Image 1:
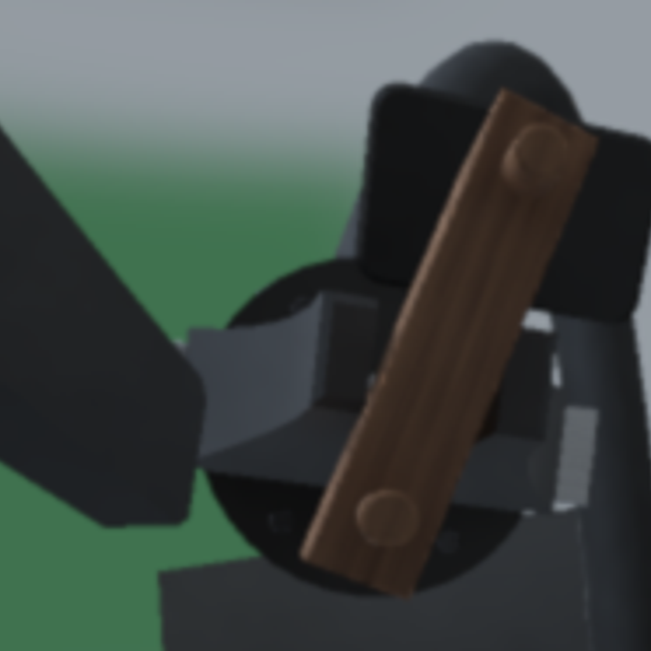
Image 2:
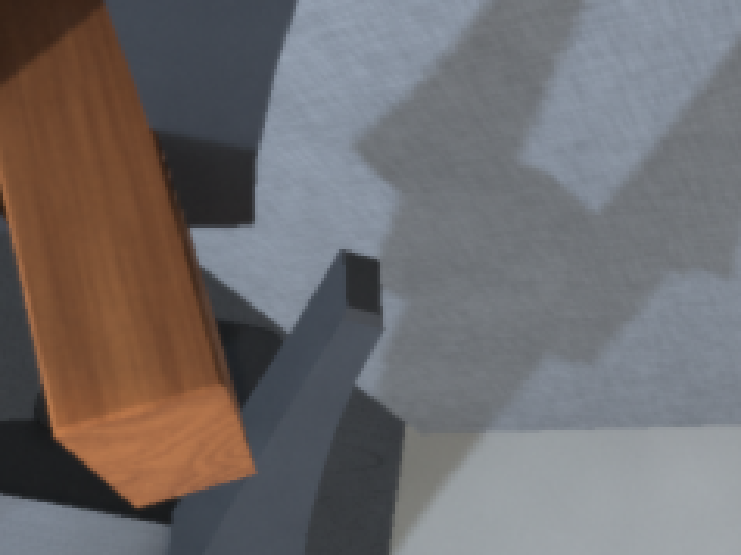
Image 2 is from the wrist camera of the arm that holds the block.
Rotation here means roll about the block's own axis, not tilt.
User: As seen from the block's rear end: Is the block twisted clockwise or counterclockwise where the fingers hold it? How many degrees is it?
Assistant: counterclockwise, 16 degrees
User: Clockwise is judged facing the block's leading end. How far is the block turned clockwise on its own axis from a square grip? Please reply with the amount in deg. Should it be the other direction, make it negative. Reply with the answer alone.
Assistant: +16
